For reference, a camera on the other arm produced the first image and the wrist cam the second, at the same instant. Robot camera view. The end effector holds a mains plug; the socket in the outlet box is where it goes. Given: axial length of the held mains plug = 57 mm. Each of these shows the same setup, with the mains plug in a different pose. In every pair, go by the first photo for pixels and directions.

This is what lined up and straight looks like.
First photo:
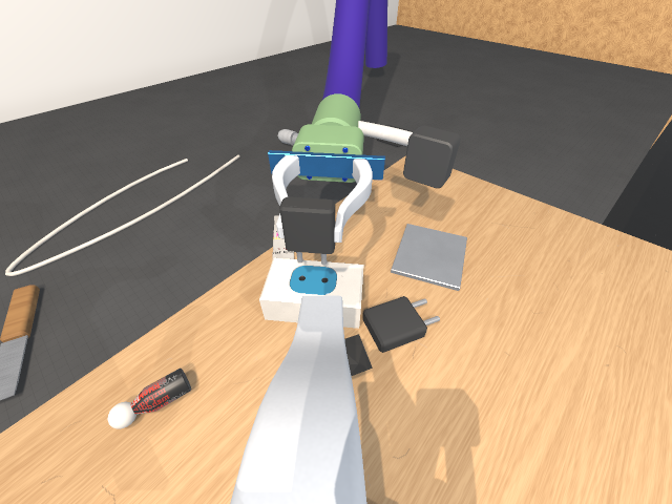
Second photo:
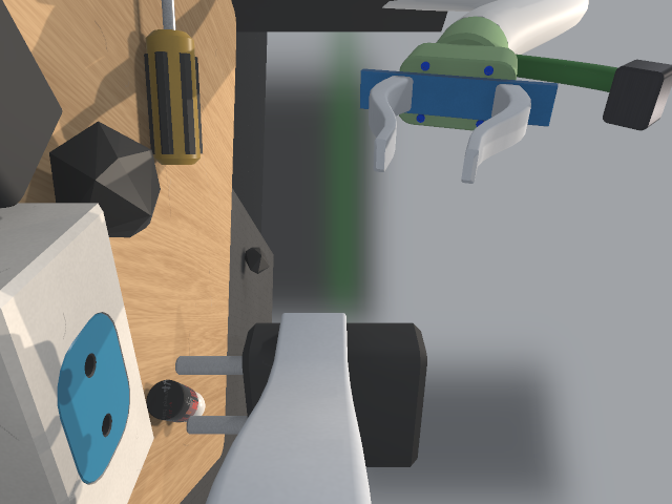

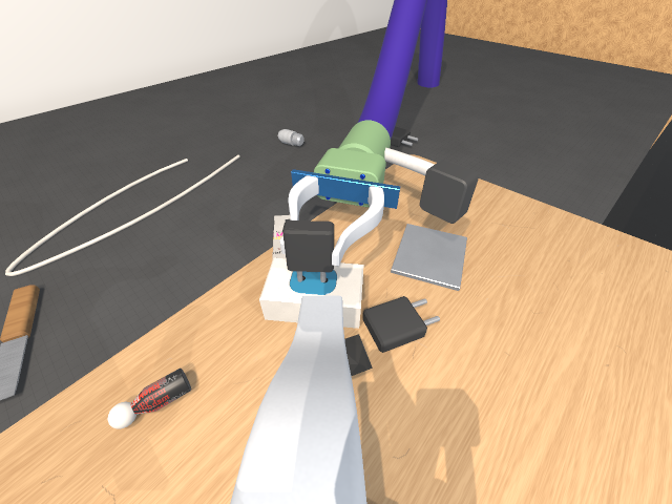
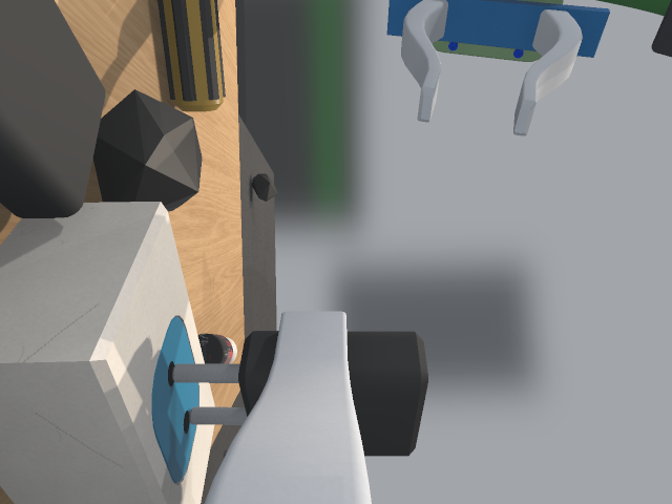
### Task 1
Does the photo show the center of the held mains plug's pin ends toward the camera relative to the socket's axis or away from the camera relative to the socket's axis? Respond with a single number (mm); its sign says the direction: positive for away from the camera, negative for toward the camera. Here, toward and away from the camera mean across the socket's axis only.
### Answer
-1.6
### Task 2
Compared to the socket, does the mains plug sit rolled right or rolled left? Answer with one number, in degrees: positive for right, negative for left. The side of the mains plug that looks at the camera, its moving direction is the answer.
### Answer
4
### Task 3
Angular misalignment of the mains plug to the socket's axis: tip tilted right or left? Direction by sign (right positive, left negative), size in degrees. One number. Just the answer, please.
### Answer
-1
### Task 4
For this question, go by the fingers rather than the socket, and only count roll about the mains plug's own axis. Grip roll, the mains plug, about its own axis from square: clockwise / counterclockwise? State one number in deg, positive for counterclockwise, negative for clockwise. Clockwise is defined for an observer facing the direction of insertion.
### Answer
15
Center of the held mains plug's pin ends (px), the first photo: (311, 280)
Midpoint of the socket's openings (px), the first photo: (313, 279)
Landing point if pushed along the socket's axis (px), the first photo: (311, 280)

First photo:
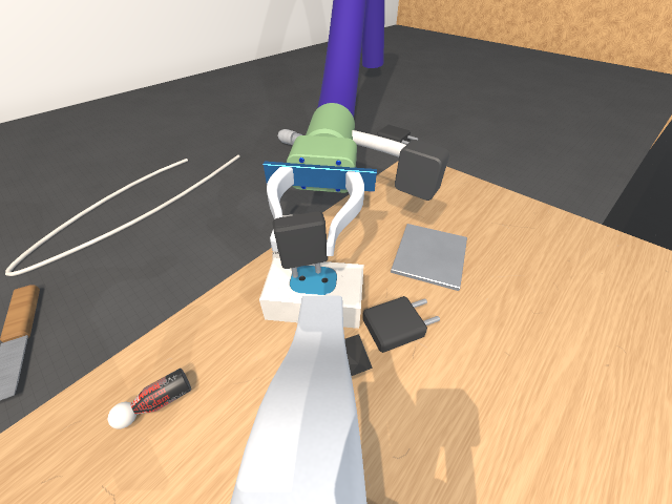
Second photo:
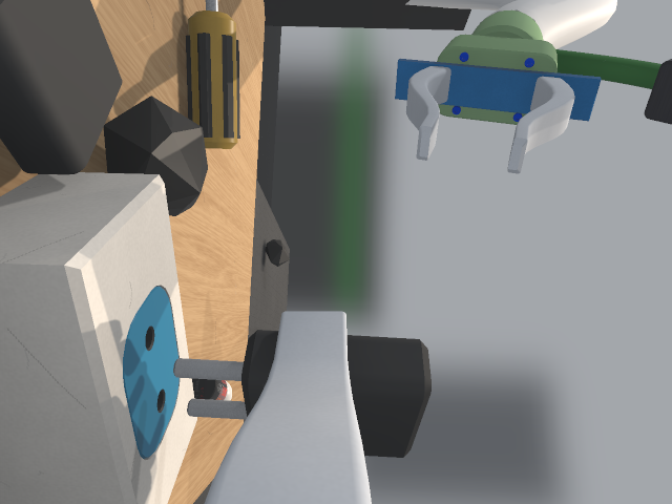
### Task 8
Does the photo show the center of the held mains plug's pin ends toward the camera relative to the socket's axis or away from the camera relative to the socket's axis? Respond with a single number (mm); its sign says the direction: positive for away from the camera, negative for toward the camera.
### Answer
1.3
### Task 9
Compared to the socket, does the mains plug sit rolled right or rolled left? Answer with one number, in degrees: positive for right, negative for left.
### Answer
19
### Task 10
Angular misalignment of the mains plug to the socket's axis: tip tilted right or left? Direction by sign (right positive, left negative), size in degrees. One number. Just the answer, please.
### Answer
2
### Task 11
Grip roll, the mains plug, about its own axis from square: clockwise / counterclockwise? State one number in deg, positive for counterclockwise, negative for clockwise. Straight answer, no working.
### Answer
19
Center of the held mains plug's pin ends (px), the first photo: (306, 274)
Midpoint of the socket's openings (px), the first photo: (313, 279)
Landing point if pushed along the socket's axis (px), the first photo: (307, 278)

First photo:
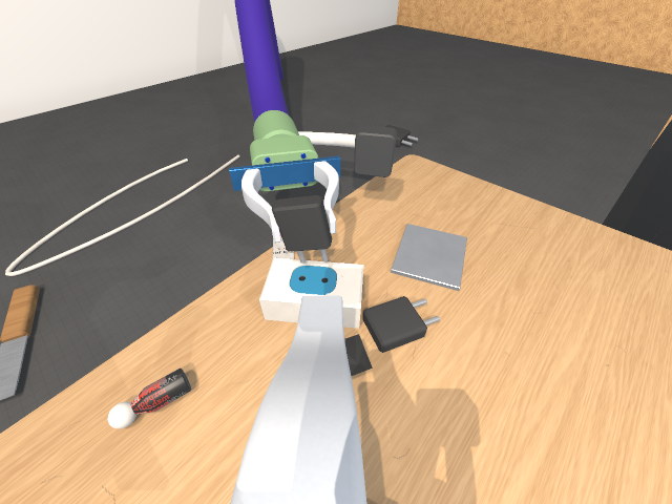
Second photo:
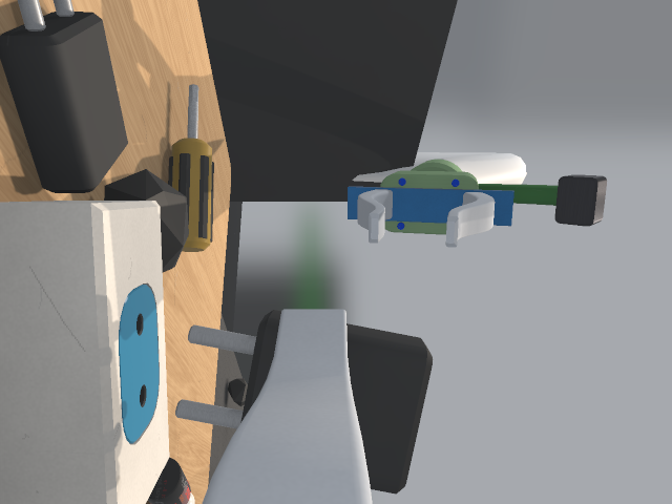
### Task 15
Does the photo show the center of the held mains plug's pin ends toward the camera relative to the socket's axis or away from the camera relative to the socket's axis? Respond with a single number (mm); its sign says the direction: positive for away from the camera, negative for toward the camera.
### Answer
8.6
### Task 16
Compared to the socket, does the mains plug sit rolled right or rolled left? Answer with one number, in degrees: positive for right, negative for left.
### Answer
0
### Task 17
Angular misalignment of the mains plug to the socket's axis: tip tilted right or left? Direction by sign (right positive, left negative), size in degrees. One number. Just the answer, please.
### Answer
10
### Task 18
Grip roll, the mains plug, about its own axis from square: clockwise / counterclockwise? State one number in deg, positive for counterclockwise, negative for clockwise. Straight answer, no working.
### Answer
-21
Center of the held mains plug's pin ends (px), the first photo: (314, 261)
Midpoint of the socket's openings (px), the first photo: (313, 279)
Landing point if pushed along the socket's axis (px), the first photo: (315, 271)

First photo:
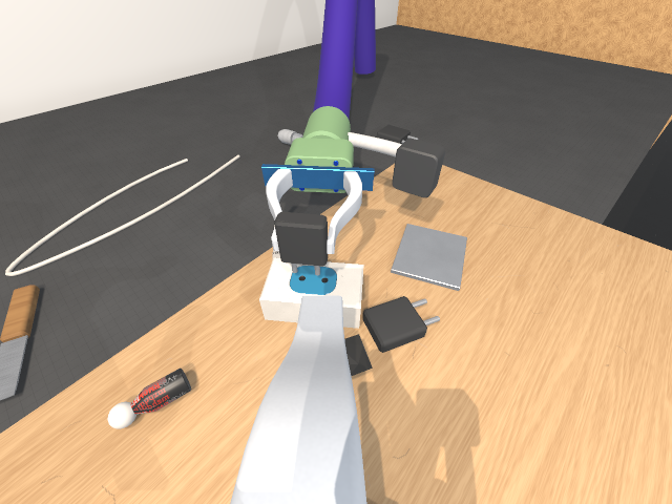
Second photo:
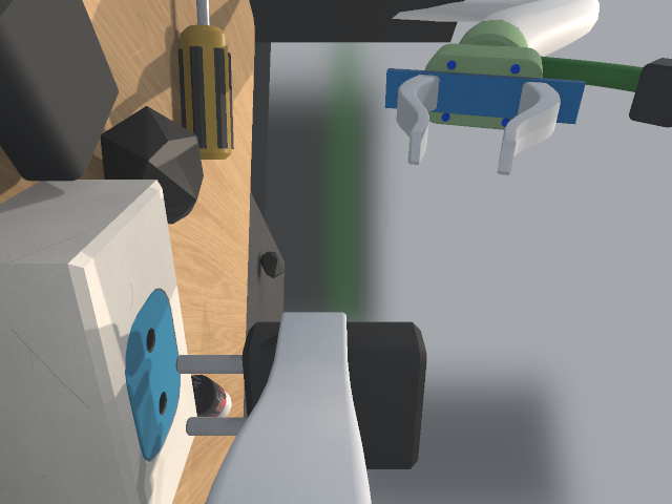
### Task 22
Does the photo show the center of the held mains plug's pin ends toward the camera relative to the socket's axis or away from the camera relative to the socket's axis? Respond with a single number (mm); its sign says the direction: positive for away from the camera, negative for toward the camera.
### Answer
2.7
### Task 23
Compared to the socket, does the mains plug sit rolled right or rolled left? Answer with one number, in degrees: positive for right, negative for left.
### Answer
-1
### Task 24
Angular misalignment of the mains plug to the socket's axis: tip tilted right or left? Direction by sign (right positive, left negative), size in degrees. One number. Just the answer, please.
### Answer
0
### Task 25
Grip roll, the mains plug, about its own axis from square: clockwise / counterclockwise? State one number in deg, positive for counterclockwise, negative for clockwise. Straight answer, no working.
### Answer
-3
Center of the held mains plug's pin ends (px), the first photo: (306, 272)
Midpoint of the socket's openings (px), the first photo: (313, 279)
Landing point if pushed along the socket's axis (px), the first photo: (306, 277)
